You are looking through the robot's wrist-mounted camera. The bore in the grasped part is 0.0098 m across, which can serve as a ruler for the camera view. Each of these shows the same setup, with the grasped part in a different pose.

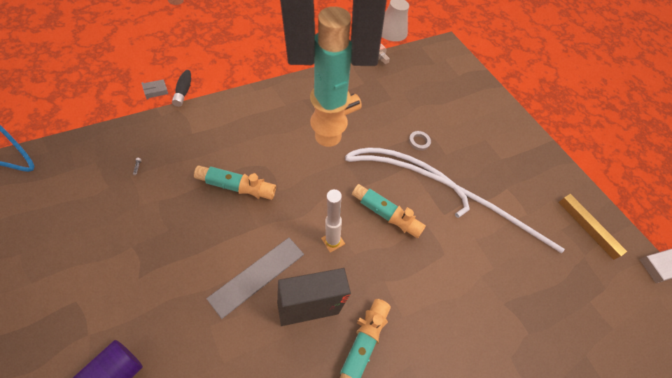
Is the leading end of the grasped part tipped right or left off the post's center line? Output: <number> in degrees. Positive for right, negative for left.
-2
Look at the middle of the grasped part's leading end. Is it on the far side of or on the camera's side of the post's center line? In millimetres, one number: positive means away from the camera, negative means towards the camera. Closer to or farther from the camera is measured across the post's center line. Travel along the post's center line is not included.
3.2
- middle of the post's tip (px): (334, 195)

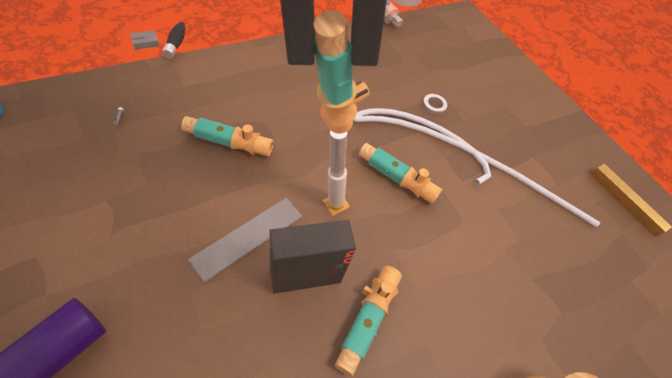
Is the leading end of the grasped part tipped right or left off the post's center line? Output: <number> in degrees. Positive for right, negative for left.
4
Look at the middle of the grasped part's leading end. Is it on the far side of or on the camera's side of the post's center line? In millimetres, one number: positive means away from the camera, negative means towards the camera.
-2.6
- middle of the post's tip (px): (338, 132)

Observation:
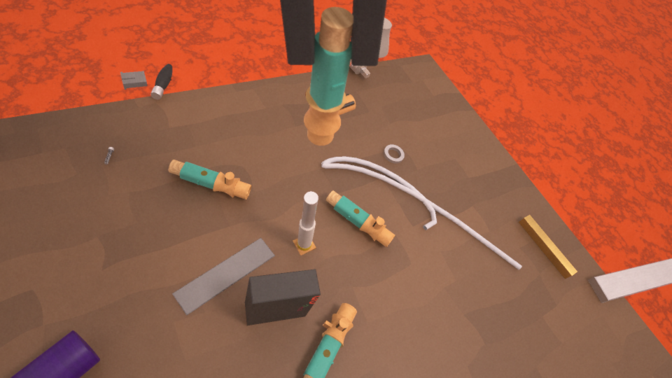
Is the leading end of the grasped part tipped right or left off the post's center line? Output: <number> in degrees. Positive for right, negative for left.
0
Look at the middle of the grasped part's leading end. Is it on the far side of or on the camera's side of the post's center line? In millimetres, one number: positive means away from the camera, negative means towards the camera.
0.0
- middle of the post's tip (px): (311, 197)

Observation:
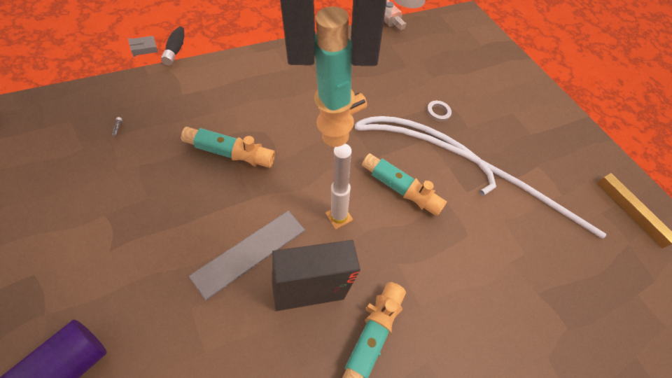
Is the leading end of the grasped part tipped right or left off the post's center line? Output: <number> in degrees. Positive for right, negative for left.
2
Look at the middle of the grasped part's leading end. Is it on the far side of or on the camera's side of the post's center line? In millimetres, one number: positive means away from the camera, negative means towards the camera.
0.8
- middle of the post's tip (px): (342, 150)

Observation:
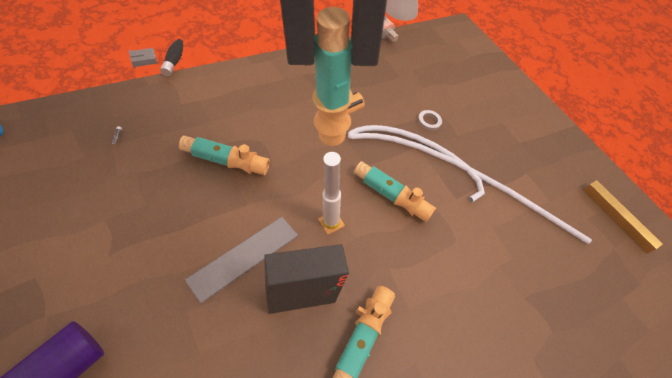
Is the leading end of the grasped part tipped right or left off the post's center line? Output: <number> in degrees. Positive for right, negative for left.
0
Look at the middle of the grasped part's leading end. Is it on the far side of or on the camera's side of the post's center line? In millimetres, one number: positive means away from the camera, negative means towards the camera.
0.0
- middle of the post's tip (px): (332, 158)

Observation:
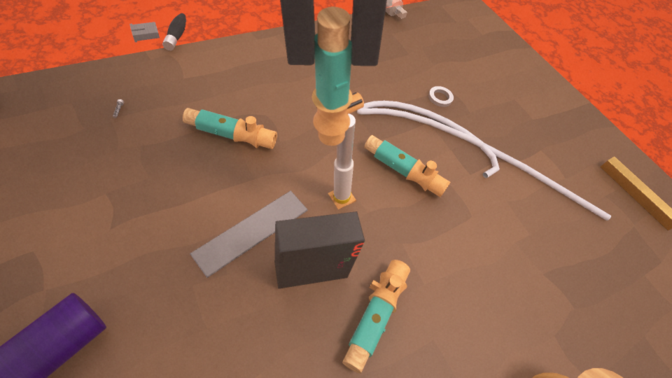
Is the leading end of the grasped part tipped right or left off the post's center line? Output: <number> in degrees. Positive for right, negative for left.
0
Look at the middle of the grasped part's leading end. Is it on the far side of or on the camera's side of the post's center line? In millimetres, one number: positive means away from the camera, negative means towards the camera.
-11.7
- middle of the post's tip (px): (346, 120)

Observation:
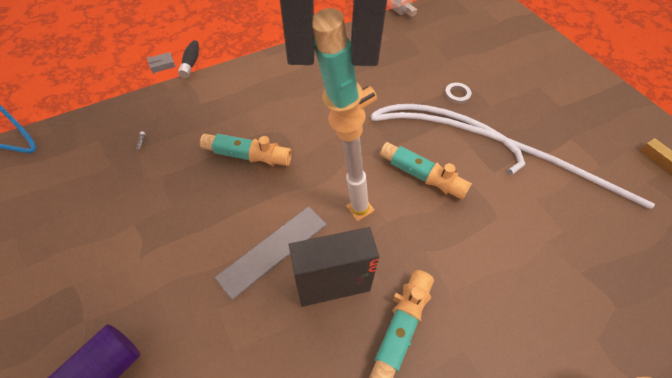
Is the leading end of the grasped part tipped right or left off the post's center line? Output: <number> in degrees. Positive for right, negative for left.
2
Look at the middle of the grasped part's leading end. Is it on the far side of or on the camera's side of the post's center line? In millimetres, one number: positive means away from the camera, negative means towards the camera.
0.0
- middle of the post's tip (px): (350, 136)

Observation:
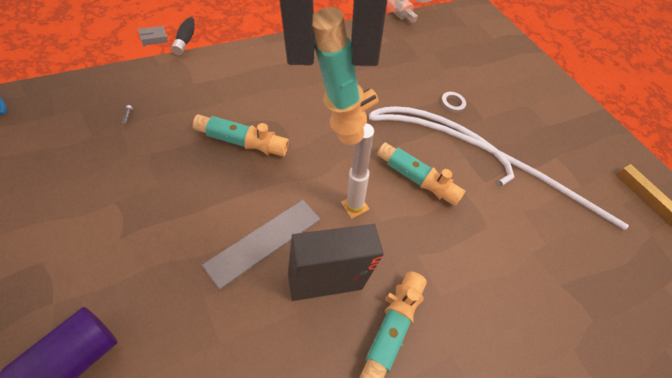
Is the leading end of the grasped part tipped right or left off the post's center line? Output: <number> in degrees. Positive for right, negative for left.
10
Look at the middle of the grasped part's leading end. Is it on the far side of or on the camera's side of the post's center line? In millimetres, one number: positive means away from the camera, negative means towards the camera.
-4.1
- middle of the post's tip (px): (364, 130)
